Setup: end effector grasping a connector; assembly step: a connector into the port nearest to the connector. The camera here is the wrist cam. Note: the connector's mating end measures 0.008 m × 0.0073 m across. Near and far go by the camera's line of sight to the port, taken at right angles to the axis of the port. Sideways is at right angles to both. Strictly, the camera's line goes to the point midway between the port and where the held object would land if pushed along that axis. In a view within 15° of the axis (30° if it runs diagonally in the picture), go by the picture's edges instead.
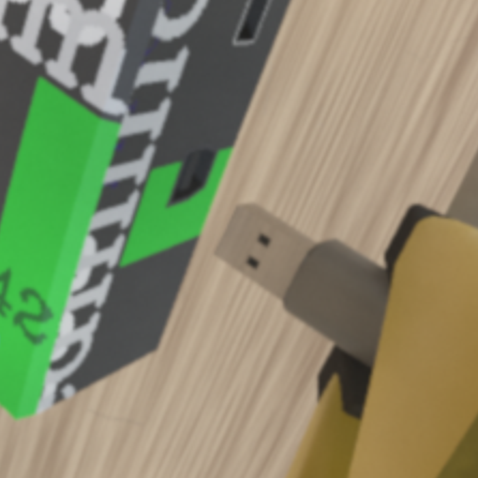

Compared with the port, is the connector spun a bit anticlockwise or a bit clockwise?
clockwise
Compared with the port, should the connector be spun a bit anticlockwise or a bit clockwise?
anticlockwise
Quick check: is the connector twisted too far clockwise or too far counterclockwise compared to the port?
clockwise
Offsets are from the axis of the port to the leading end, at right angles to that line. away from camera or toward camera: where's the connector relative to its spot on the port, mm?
toward camera, 2.6 mm
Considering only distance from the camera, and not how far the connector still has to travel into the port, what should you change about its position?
Move it farther from the camera
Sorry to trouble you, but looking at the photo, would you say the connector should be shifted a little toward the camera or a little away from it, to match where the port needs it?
away
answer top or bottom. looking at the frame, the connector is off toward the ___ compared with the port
bottom
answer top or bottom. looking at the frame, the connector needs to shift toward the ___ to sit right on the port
top
